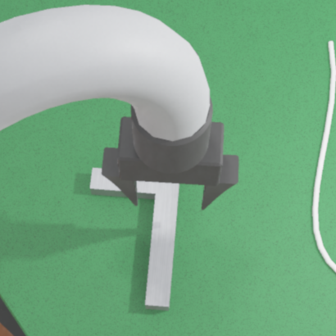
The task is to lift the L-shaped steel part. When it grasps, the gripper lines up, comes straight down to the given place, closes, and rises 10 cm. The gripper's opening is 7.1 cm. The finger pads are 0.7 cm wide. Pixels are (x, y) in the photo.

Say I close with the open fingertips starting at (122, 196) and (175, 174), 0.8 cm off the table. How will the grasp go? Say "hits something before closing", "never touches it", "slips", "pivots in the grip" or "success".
hits something before closing
